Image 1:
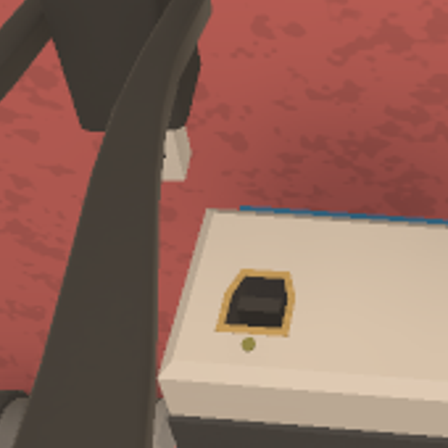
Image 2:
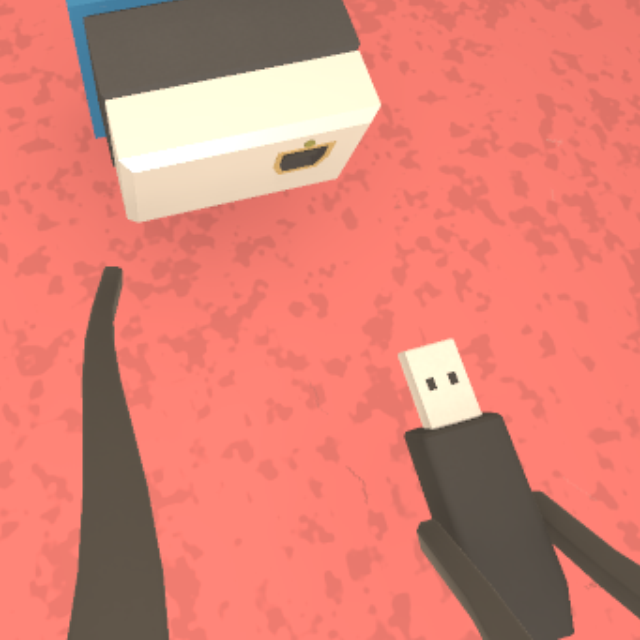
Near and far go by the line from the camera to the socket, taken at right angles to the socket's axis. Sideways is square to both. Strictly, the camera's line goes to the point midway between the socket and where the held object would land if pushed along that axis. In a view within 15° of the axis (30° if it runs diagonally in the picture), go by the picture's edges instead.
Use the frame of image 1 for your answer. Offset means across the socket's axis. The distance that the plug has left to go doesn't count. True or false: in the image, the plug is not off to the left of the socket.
False

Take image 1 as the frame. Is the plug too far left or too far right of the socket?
left

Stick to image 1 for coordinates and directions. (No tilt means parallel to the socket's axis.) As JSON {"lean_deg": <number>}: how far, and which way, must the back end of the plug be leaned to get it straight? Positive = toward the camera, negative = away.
{"lean_deg": 3}

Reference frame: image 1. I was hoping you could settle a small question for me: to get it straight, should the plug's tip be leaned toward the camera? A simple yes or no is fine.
No

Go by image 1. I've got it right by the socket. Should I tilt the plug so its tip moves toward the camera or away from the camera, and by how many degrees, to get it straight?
Tip away from the camera, 3°

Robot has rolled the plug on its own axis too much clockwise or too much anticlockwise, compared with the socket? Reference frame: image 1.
anticlockwise

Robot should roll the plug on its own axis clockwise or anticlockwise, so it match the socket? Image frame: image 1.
clockwise
